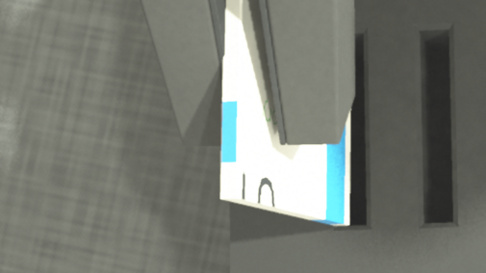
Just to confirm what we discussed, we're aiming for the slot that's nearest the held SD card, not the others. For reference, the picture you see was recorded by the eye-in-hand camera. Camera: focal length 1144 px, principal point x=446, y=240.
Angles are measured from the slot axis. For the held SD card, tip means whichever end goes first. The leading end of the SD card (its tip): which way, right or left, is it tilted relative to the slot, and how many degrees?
Right, 11°
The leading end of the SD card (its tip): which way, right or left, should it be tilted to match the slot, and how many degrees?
Left, 11°
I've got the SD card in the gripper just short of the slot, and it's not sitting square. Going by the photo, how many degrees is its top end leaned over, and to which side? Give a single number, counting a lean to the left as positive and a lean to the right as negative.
11°
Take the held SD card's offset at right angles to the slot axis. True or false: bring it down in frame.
False
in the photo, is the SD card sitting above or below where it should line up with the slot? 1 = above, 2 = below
2
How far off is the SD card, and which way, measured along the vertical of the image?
1 mm toward the bottom
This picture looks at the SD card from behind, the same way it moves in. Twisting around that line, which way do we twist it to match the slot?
Counterclockwise.
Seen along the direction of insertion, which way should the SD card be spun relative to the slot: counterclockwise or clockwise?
It should be spun counterclockwise.
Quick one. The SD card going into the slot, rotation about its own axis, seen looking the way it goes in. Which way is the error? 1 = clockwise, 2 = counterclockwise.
1
